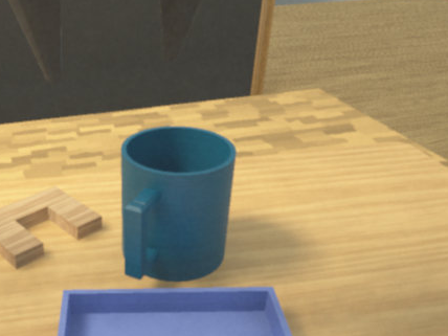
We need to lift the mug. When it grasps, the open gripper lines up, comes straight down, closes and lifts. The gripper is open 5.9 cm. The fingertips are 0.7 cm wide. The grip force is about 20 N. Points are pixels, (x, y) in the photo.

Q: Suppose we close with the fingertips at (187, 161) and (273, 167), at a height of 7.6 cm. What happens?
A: It's held firmly, and lifts cleanly.
